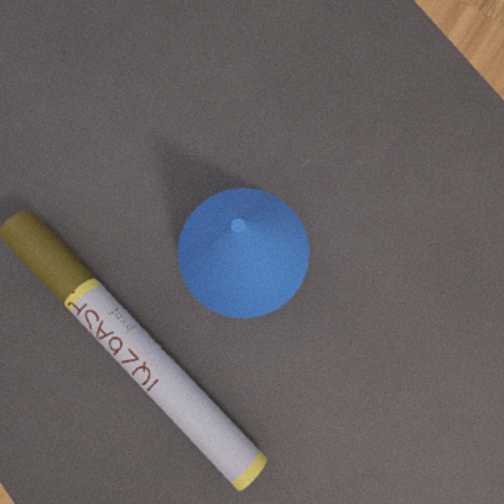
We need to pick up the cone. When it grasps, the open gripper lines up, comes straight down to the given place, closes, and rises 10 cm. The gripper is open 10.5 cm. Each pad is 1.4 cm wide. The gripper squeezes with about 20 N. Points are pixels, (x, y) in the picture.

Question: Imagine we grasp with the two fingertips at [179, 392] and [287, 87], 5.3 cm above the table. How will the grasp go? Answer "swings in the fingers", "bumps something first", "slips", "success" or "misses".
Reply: success
